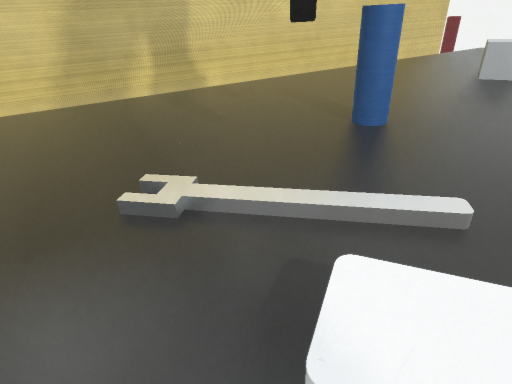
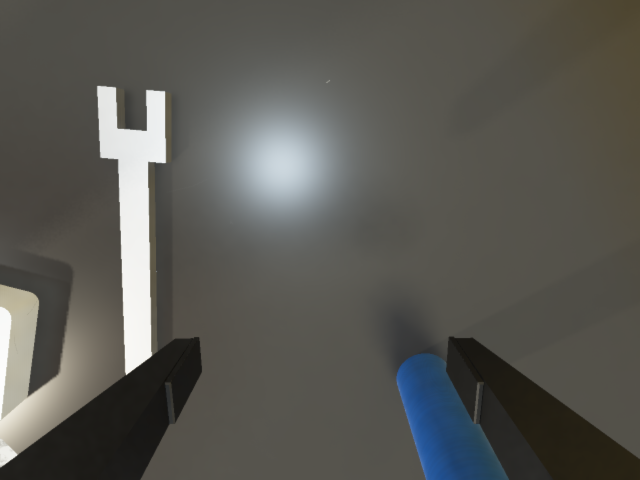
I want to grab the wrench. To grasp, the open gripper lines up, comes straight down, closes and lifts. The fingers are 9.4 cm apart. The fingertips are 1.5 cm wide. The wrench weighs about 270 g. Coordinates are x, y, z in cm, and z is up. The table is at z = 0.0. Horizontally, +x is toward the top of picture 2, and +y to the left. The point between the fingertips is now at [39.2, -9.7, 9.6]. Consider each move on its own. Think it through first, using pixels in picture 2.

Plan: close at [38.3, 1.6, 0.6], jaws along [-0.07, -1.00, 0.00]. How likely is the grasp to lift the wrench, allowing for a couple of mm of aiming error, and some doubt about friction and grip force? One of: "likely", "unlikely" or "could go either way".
Open fingertips: [58, 286] and [214, 296]
Their height above the table: 0.6 cm
Way in: clear.
The fingers overlap it by 0.4 cm from their tips.
Width at the pads: 1.6 cm
Once gripped, the pads press on it head-on.
Weight: about 270 g
Center of mass: [138, 247], 2.8 cm horizontally from the middle of where it's gripped
The pads can hold that.
Answer: likely

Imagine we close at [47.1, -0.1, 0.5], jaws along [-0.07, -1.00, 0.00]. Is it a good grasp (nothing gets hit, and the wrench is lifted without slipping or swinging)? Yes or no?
Open fingertips: [64, 135] and [234, 147]
Their height above the table: 0.5 cm
Way in: clear.
The fingers overlap it by 0.4 cm from their tips.
Width at the pads: 3.6 cm
Once gripped, the pads press on it head-on.
Weight: about 270 g
Center of mass: [138, 247], 6.2 cm horizontally from the middle of where it's gripped
The pads can hold that.
Answer: Yes
